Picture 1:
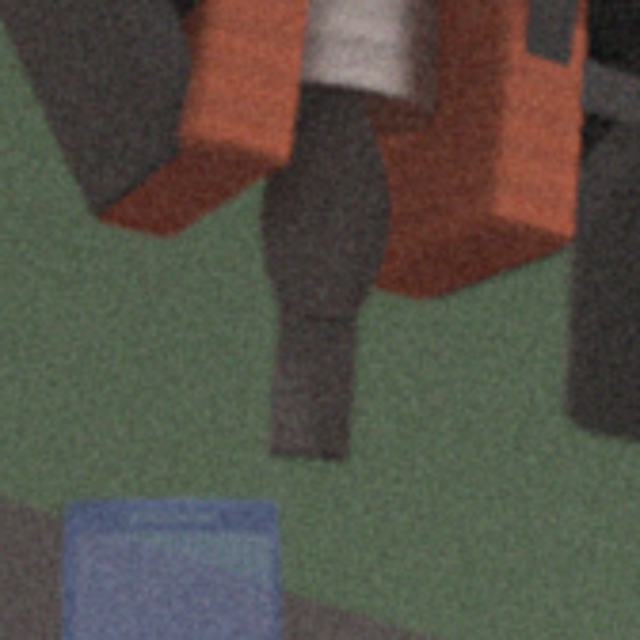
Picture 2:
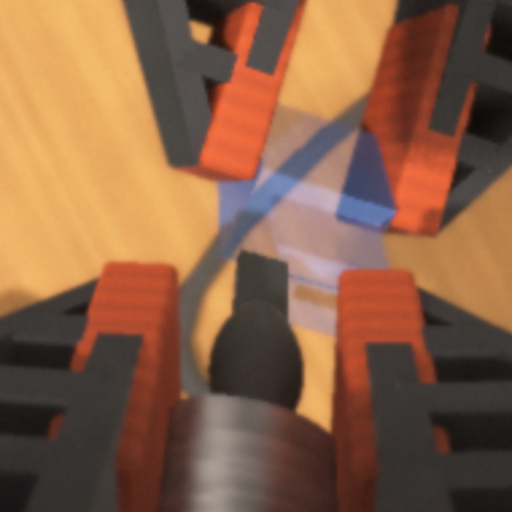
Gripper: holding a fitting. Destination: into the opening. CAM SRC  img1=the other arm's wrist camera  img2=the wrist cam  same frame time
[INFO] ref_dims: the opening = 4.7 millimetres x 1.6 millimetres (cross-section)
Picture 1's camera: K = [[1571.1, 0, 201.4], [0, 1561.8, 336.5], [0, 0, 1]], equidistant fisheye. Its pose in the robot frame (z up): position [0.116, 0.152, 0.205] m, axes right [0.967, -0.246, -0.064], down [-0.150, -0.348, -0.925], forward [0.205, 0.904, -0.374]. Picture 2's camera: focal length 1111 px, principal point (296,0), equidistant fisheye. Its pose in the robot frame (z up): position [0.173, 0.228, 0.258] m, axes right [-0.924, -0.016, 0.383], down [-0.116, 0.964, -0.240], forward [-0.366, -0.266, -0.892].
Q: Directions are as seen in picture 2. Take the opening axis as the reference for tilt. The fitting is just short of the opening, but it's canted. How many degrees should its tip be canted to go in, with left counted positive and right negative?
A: +5°

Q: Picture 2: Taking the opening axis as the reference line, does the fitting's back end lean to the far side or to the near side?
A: Near side

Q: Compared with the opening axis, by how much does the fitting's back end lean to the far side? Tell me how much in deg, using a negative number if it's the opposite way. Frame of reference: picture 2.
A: -3

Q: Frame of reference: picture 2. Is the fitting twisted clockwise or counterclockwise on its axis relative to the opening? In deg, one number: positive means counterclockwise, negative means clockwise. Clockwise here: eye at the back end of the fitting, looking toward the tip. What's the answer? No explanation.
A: 4

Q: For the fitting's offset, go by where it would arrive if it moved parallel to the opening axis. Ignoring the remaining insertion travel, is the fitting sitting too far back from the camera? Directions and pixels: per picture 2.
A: No.

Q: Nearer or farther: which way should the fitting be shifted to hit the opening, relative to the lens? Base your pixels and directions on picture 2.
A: Farther

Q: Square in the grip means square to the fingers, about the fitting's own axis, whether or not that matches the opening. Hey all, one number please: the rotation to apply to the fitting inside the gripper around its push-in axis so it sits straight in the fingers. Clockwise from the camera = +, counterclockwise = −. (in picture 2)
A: -18°

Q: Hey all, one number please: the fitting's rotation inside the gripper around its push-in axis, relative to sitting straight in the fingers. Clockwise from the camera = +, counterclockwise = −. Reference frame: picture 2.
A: 18°

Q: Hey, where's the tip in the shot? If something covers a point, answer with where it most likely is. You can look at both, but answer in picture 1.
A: (307,456)

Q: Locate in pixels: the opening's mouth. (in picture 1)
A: (173,516)

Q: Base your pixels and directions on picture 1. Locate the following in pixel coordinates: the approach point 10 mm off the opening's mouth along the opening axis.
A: (174,349)

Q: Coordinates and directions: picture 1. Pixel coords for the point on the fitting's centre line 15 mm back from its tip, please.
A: (326,204)

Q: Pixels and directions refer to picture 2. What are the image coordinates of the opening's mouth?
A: (317,298)

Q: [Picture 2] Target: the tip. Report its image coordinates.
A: (262,261)

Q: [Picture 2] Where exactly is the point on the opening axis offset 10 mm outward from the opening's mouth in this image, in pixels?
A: (328,371)

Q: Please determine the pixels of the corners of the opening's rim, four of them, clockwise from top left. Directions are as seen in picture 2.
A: (297,285), (344,298), (337,310), (290,297)

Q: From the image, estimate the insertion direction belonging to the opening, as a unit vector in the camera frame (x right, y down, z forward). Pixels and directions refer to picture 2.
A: [-0.08, -0.41, 0.91]

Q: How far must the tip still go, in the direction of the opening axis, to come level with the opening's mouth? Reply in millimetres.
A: 2.4 mm

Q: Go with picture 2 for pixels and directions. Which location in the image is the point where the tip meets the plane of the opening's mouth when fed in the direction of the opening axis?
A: (260,244)

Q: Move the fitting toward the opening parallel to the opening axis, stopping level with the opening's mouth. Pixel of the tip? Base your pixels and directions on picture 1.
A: (308,499)

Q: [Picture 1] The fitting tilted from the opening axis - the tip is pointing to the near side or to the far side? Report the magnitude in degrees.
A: 0 degrees
